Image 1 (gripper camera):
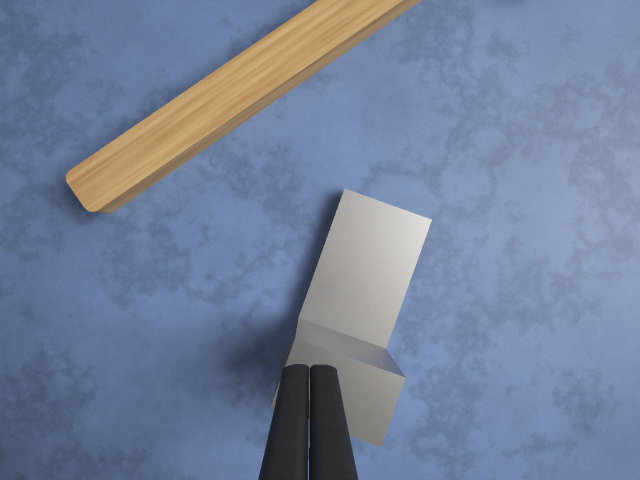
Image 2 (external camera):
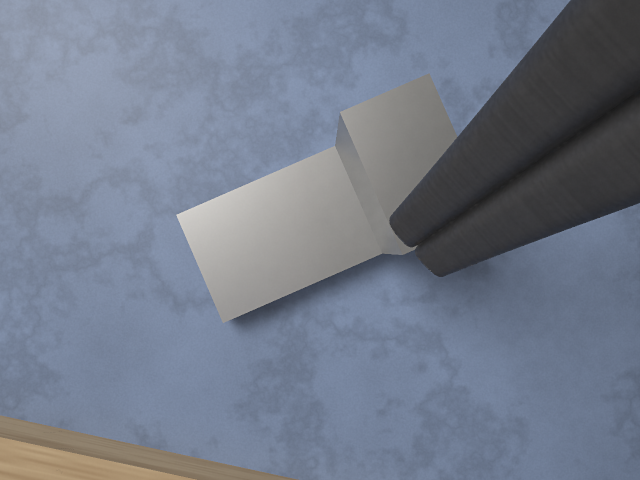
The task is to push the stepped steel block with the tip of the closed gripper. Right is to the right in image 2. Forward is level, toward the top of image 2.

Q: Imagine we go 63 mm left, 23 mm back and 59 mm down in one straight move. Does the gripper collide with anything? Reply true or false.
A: false
